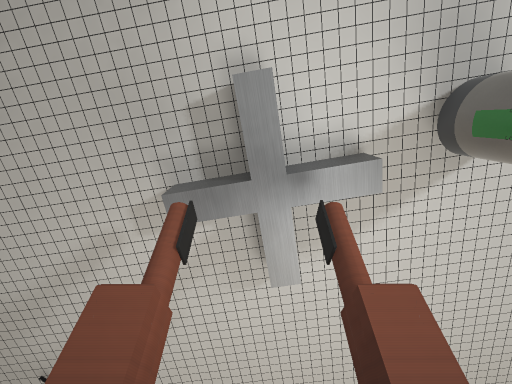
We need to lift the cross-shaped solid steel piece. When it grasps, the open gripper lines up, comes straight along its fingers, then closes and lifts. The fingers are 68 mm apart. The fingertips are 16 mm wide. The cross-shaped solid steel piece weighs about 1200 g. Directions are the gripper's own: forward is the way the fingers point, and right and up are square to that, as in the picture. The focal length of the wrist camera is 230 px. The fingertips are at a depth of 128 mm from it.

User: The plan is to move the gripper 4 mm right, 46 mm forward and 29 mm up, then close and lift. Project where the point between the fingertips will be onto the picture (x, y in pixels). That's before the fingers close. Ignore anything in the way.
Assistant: [261, 122]

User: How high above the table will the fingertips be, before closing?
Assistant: 20 mm

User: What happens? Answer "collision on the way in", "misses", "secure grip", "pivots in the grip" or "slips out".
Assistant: pivots in the grip

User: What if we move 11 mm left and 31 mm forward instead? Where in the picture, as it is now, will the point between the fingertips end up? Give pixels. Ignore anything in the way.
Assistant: [240, 175]

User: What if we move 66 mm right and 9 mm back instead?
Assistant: [380, 222]

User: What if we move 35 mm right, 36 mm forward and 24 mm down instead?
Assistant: [303, 195]

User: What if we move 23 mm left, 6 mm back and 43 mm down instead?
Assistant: [222, 261]
